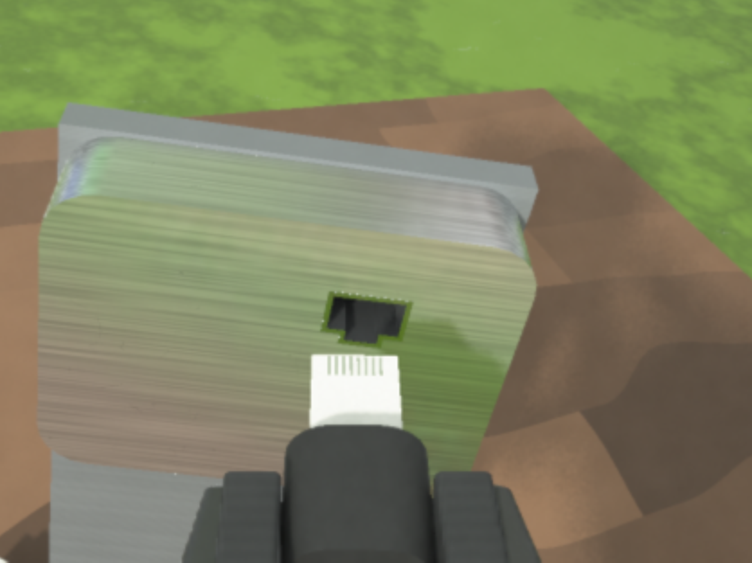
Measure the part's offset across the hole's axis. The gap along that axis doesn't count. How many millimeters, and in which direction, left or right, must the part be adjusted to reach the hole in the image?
2.2 mm, right
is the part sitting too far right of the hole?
no
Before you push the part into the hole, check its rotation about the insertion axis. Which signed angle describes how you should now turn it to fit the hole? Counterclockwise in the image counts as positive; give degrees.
-9.0°
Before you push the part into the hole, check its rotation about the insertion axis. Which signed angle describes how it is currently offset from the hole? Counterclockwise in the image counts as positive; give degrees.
+9.0°
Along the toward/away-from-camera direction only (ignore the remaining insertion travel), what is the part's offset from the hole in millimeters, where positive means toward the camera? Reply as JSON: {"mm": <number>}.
{"mm": 12.5}
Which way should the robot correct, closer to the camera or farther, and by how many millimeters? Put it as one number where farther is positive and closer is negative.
+12.5 mm
